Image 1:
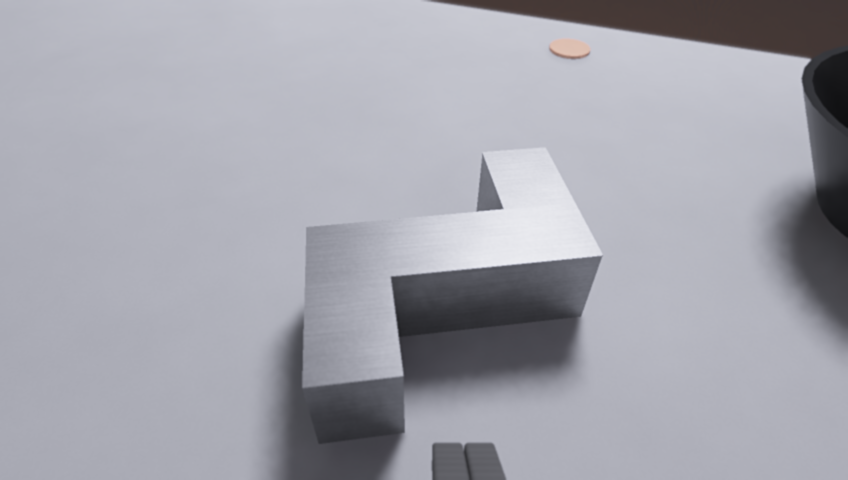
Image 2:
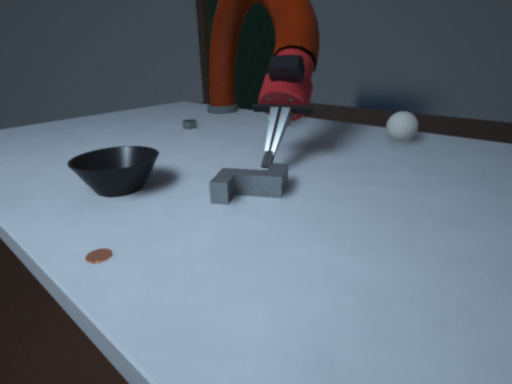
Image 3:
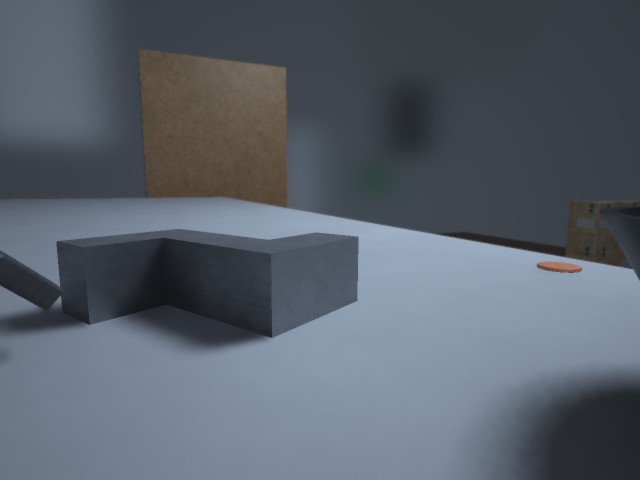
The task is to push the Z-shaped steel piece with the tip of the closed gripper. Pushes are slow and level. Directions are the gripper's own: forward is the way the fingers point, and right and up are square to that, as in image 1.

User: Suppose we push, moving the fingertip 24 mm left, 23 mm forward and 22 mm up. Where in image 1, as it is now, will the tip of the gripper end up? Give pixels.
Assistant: [369, 339]

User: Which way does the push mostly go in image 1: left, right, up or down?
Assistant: up

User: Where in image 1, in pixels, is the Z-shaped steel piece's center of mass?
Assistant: [449, 273]

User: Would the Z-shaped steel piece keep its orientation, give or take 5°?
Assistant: No.
